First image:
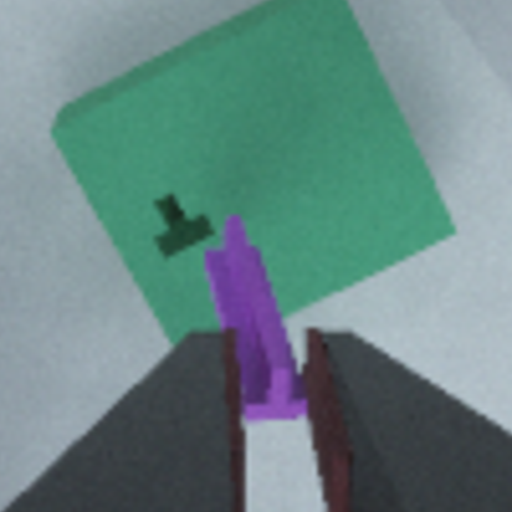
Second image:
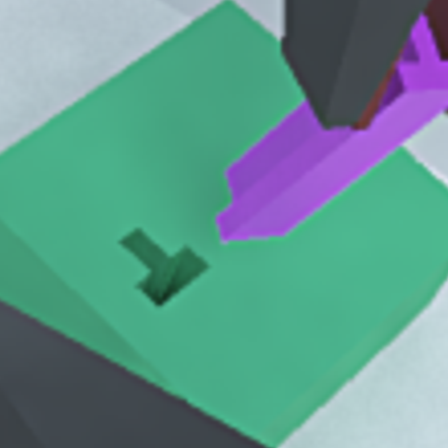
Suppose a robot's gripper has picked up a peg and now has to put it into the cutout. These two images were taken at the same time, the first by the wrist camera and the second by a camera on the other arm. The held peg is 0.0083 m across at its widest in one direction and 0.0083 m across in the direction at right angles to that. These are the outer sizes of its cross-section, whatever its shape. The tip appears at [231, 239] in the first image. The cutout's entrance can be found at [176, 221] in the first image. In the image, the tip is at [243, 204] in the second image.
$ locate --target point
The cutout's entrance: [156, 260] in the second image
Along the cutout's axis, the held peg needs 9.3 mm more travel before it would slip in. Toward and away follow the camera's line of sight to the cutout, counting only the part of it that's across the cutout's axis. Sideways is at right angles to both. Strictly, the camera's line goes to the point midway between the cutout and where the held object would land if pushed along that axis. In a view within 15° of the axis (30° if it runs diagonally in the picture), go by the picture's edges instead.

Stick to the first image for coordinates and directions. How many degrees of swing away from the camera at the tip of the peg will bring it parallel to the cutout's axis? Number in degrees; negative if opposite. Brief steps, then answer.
Tip at [231, 239]
30 mm back along its center line: [267, 357]
If it were straight, that would be at [242, 310]
The difference has a component of 52.7 px away from the camera
At about 7.02 px/mm, that's 52.7 / 7.02 = 7.5 mm
Its tail end leans asin(7.5 / 30) = 14° that way, so its tip points towards the camera
Answer: +14

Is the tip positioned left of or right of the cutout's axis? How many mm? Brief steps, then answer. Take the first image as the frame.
Tip at [231, 239], cutout at [176, 221]
Gap along the axis ≈ 9.3 mm
Pushed straight in, it lands at [228, 221]
Its miss has a component of 51.9 px right
Scale that way ≈ 6.27 px/mm
Offset = 51.9 / 6.27 = 8.3 mm
Answer: right, 8.3 mm

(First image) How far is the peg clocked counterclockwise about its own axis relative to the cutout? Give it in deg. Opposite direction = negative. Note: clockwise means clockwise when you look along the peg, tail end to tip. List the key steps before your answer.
Across its tip, its midline runs from [204, 241] to [258, 238]
Matched to the cutout, that would run from [207, 251] to [255, 227]
So it's rolled about 28° clockwise
Answer: -28

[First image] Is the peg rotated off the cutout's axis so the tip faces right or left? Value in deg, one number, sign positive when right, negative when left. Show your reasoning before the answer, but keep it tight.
Tip at [231, 239]
30 mm back along its center line: [267, 357]
If it were straight, that would be at [242, 310]
The difference has a component of 22.1 px right
At about 7.58 px/mm, that's 22.1 / 7.58 = 2.9 mm
Its tail end leans asin(2.9 / 30) = 6° that way, so its tip points left
Answer: -6
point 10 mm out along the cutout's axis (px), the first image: [177, 241]
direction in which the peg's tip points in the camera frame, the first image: [-0.14, -0.57, 0.81]
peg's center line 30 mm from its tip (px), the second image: [383, 87]
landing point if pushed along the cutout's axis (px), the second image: [220, 250]
